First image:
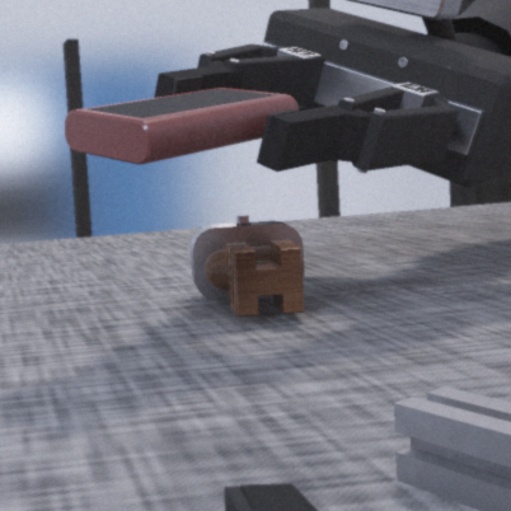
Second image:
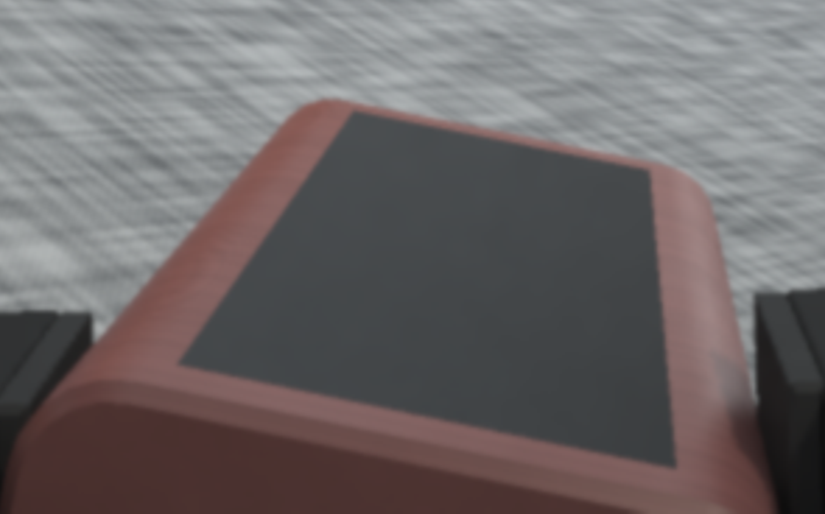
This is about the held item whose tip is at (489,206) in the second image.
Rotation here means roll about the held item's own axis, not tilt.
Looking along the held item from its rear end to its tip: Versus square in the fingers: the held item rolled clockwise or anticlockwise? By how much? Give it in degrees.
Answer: 12° clockwise
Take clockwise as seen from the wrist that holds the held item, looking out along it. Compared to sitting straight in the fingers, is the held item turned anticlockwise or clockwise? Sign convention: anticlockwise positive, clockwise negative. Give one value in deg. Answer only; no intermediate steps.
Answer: -12
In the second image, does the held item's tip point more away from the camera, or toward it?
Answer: away
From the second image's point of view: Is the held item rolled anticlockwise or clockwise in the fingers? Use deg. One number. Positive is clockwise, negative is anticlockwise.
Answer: +12
